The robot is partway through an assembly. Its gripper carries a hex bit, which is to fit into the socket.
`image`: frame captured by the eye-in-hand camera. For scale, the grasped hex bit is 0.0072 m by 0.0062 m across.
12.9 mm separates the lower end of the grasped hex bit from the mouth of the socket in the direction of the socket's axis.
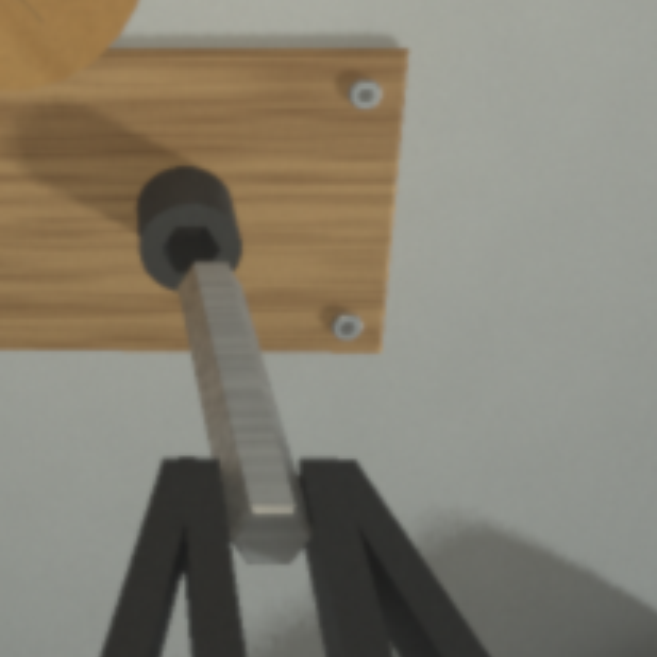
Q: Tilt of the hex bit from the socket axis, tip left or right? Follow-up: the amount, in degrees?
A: Left, 2.6°
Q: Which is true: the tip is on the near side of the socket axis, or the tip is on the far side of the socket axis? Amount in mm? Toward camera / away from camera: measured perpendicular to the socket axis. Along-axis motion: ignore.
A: Near side, 3.7 mm
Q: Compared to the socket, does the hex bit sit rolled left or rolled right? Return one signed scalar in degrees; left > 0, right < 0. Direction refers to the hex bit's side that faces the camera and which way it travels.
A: 0.0
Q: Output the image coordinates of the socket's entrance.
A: (190, 249)
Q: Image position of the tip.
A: (209, 284)
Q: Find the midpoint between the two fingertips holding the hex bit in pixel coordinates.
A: (257, 480)
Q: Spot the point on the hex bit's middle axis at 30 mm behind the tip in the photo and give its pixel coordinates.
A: (260, 493)
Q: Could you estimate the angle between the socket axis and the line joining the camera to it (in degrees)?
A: 33.4°
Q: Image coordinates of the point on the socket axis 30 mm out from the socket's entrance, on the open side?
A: (216, 422)
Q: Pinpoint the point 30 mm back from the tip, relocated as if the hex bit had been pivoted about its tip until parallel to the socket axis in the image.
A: (244, 492)
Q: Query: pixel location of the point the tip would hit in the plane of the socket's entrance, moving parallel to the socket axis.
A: (198, 222)
